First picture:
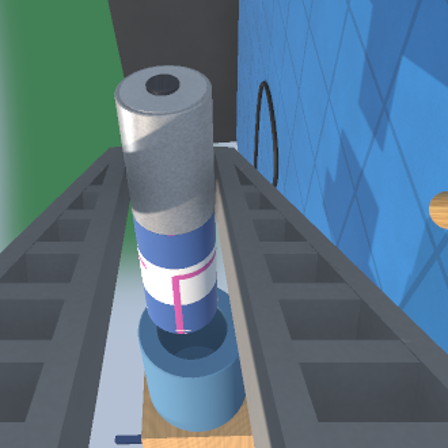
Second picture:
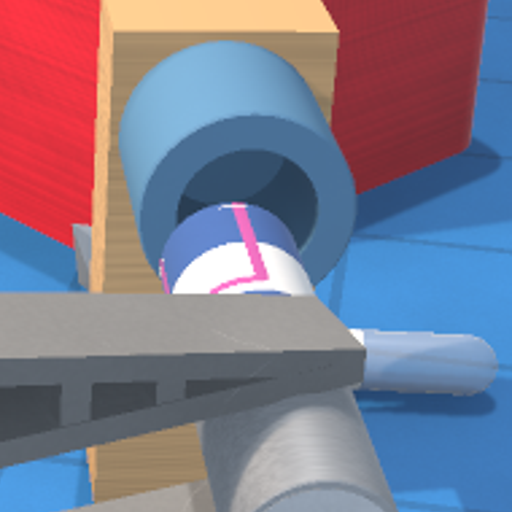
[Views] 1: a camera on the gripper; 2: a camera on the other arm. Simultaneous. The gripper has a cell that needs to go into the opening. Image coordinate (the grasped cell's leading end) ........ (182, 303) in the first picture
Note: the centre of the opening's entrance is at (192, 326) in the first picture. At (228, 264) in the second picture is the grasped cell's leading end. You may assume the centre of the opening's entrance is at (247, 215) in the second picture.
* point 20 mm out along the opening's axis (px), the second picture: (270, 279)
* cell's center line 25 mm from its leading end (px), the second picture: (258, 359)

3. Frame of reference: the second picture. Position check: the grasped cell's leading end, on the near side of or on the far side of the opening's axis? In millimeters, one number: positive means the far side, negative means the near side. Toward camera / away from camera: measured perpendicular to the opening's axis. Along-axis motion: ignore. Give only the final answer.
-3.4
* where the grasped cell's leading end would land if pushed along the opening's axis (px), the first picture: (186, 344)

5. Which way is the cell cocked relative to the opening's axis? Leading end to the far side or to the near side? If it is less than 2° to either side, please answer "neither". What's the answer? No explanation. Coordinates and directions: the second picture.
neither

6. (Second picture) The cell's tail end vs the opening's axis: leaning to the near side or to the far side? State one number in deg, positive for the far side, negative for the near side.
1
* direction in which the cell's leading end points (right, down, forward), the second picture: [-0.08, -0.45, 0.89]
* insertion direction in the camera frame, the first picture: [0.08, 0.81, 0.58]
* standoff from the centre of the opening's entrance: 18.5 mm
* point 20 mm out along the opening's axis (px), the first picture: (187, 281)
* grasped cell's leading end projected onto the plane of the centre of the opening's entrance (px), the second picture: (209, 205)
